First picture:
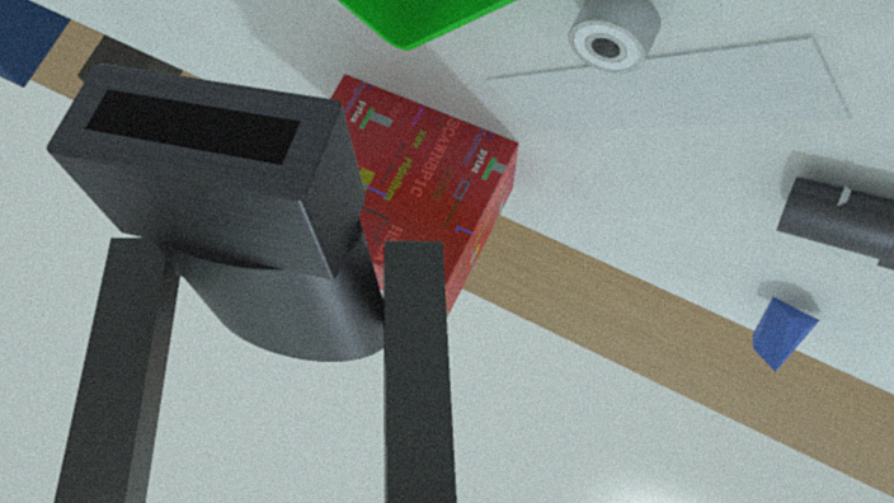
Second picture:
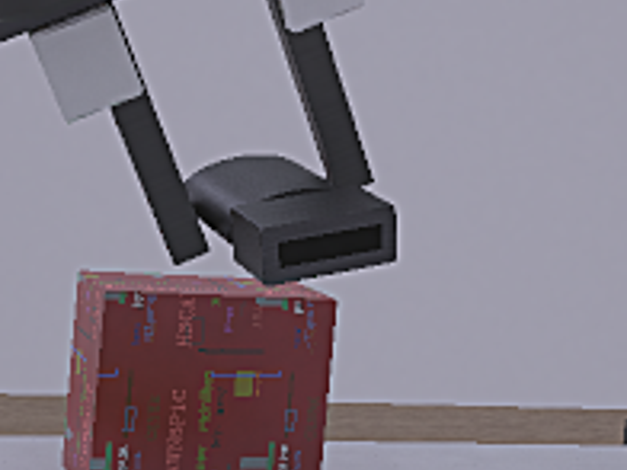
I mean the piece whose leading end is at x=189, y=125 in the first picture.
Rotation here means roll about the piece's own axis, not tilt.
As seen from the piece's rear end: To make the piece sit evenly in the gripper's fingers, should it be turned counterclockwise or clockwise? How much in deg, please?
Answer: 17° clockwise

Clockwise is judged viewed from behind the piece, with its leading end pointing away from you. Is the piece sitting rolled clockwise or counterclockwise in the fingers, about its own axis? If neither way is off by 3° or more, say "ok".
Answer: counterclockwise

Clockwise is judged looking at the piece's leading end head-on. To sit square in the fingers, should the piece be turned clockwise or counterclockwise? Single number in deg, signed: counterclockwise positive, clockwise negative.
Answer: 17

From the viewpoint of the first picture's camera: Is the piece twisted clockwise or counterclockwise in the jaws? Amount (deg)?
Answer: 17° clockwise
